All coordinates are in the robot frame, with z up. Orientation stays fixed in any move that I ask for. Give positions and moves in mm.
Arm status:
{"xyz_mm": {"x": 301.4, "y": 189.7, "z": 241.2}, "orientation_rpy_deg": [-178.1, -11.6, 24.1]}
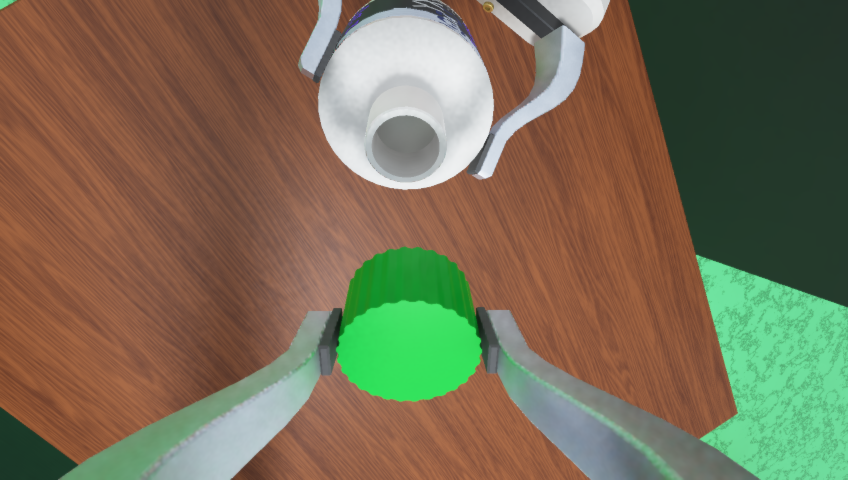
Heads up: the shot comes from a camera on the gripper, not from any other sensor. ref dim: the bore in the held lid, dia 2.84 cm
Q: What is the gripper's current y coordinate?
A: 189.7 mm

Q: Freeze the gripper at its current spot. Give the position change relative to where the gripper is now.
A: {"x": 0.0, "y": 0.0, "z": 0.0}
